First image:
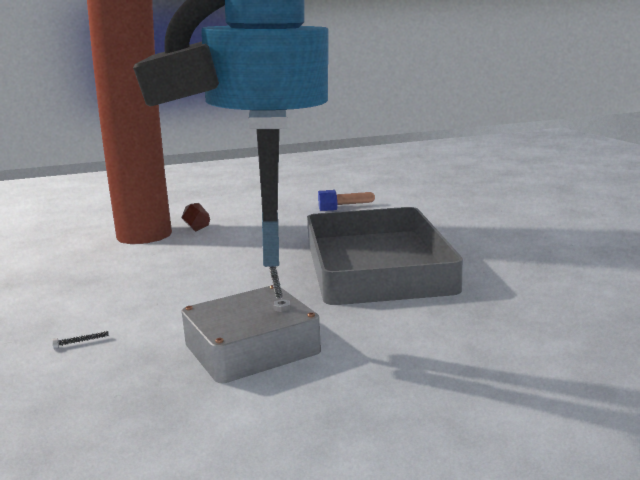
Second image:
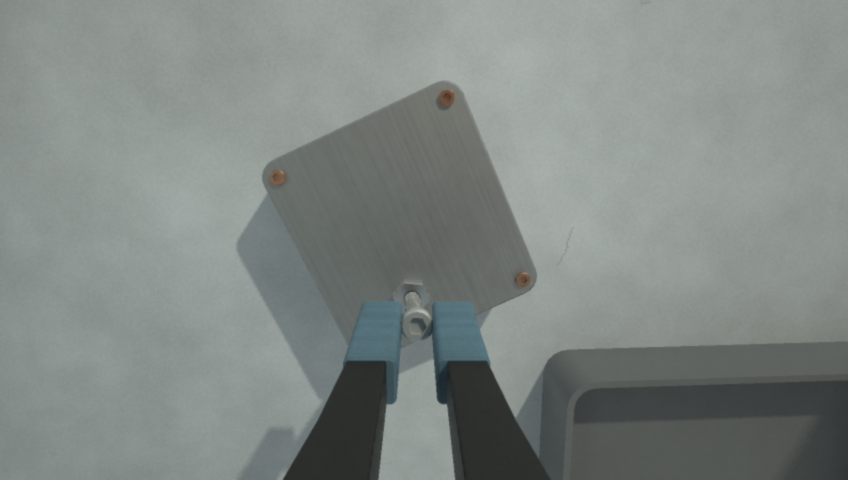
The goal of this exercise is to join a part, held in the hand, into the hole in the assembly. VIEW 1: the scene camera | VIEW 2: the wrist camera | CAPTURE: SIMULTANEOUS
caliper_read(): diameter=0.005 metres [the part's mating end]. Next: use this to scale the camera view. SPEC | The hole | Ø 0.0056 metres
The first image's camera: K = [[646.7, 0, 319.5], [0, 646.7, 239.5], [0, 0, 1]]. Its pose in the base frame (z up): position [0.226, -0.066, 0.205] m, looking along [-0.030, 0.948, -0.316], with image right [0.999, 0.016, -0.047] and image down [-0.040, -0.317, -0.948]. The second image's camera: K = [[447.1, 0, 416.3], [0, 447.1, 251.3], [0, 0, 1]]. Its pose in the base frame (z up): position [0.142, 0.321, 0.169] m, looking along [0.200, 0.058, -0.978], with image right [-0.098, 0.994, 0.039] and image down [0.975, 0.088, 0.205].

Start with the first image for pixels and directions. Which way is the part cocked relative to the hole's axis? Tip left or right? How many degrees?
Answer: right, 8°
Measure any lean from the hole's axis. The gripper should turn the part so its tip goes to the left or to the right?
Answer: So the tip goes to the left.
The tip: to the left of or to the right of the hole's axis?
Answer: left
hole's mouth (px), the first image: (281, 302)
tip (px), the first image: (279, 297)
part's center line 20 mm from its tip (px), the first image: (273, 270)
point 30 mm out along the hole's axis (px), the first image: (278, 260)
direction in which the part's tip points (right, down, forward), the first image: [0.19, 0.93, 0.32]
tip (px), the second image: (412, 299)
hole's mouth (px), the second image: (411, 298)
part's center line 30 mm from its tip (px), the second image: (415, 319)
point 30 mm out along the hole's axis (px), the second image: (415, 334)
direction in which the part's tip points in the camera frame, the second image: [-0.04, -0.06, 1.00]
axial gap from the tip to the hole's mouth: 3.9 mm
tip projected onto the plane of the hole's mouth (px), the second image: (411, 295)
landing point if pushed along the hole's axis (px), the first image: (279, 302)
